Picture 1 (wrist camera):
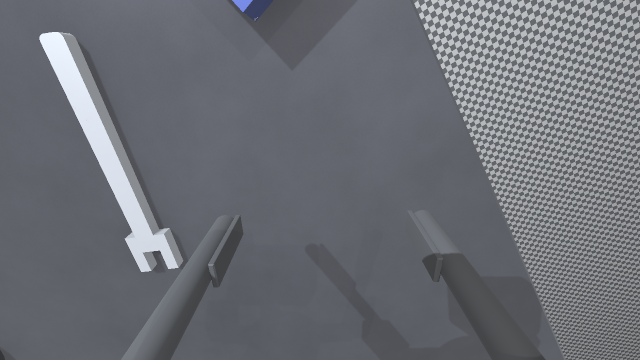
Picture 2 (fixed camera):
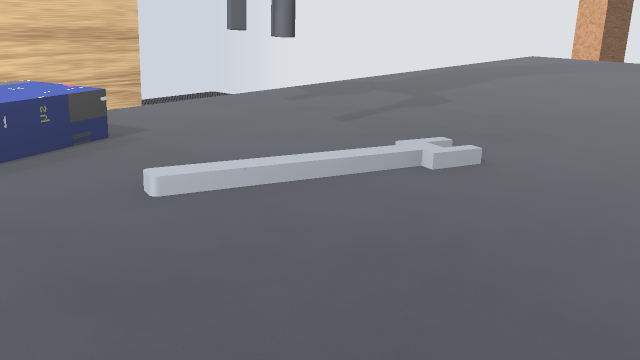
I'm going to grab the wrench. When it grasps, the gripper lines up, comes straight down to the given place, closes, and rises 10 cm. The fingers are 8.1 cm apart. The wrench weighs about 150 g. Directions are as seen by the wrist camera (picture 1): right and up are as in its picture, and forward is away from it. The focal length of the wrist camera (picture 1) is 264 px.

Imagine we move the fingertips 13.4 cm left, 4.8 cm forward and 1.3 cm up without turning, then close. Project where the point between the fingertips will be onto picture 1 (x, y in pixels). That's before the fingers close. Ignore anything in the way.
(125, 192)

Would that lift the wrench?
Yes.

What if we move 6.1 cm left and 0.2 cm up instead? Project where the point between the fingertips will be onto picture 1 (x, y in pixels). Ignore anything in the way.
(201, 217)

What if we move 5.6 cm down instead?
(323, 336)
